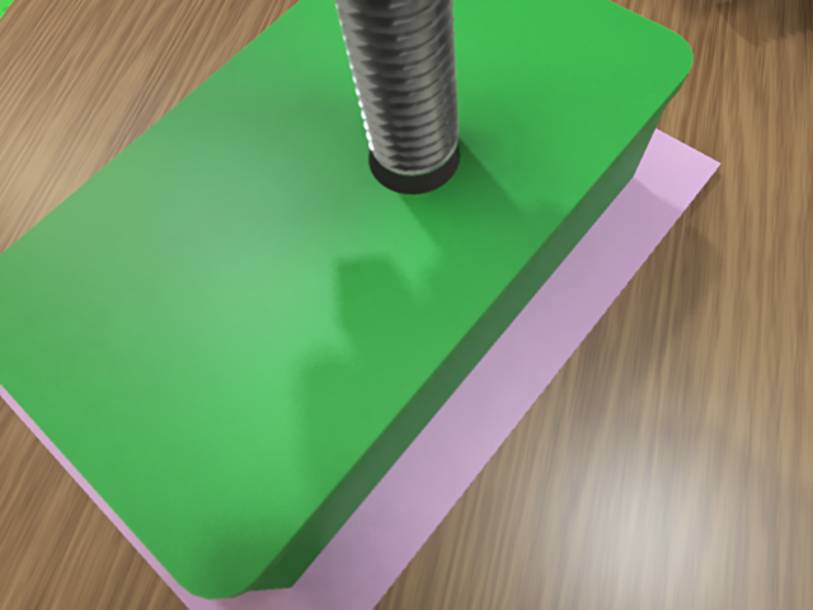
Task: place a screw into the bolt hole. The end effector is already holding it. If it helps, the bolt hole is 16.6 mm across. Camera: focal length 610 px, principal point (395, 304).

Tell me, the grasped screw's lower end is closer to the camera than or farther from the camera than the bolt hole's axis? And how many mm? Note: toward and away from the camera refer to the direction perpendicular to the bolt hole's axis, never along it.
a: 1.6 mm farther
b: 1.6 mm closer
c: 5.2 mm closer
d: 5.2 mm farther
a

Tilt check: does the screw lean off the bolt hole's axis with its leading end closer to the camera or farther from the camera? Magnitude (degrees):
0°

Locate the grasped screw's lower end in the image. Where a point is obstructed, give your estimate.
(414, 141)

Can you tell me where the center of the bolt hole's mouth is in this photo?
(414, 155)

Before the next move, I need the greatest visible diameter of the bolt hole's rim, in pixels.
92 px

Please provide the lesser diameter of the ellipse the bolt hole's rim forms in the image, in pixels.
75 px

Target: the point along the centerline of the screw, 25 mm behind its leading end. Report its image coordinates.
(398, 27)

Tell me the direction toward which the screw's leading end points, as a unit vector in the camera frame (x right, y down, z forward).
[0.12, 0.40, 0.91]

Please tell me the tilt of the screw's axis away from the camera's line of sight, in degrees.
39°

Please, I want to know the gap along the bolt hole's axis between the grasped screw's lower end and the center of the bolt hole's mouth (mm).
2.0 mm

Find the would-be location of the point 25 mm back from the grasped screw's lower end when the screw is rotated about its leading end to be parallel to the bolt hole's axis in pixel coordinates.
(405, 26)

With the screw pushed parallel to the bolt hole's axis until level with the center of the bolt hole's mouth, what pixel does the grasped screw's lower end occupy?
(415, 148)
